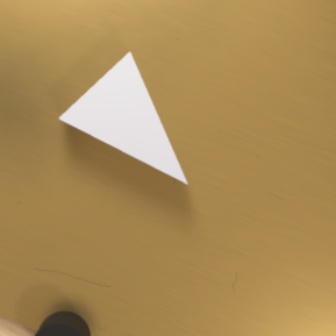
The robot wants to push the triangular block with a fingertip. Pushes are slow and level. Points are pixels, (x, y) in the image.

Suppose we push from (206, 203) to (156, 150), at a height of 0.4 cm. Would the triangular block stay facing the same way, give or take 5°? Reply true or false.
true
